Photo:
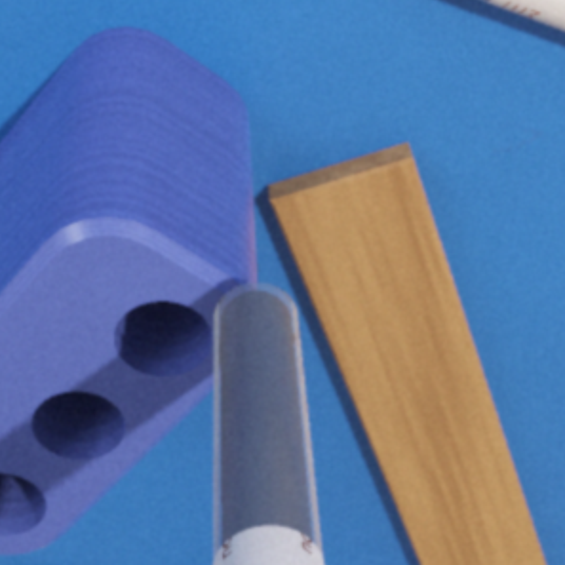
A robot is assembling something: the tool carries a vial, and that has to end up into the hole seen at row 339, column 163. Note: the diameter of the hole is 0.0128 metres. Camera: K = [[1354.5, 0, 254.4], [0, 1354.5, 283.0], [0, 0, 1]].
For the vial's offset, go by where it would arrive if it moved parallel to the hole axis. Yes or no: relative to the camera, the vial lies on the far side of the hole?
No
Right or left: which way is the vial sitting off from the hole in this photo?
right
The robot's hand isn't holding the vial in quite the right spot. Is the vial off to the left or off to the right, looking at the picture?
It's off to the right.
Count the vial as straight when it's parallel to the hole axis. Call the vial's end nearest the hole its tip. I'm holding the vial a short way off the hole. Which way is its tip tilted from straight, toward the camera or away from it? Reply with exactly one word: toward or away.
away
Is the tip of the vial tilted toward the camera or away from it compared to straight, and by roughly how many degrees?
Away from the camera, 8°
